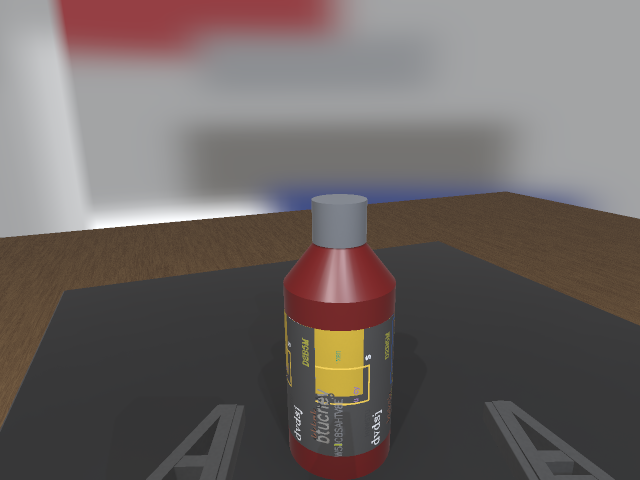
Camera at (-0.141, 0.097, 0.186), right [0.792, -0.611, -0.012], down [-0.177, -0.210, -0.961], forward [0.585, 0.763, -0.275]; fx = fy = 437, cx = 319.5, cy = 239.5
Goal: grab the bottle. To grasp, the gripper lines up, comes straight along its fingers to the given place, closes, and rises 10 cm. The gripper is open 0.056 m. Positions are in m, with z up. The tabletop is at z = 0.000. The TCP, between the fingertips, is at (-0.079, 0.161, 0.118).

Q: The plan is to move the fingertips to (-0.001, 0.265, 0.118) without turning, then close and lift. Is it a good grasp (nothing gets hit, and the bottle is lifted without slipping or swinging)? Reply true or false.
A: true
